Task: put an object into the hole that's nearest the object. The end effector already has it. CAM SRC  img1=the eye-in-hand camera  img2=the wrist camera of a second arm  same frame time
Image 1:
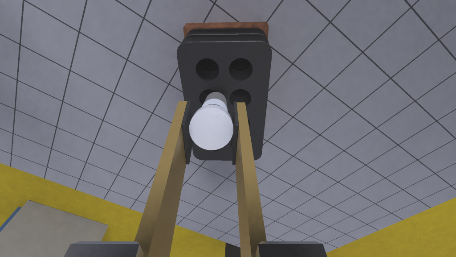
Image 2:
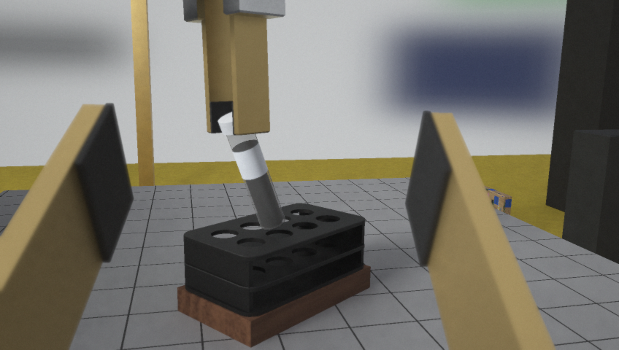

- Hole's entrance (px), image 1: (209,99)
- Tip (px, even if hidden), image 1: (216,102)
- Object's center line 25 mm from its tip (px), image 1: (214,108)
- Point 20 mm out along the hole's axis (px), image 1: (207,112)
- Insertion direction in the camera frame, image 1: [0.03, -0.61, 0.79]
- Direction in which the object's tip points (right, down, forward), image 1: [-0.03, -0.28, 0.96]
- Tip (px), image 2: (273,223)
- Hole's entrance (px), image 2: (279,233)
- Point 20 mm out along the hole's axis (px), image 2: (279,203)
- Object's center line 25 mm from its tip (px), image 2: (261,190)
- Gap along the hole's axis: 6 mm
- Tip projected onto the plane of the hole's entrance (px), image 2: (273,231)
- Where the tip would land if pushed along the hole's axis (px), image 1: (216,98)

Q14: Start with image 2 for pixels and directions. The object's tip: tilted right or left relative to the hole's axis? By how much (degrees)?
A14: 18° right

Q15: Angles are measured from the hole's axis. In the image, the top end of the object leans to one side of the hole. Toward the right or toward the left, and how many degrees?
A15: Toward the left, 18°

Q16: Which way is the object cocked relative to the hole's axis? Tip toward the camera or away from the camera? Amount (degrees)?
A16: 13° away

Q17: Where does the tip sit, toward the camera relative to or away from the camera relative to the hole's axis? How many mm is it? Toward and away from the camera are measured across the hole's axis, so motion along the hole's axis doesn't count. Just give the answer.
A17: 4 mm away

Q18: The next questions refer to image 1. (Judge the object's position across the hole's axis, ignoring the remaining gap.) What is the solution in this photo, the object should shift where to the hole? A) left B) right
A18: A

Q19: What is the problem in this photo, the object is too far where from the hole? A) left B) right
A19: B

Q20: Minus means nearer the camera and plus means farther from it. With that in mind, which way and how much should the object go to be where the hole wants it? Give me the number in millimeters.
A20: +1 mm

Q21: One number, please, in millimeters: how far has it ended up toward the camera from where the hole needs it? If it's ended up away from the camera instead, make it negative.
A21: +1 mm
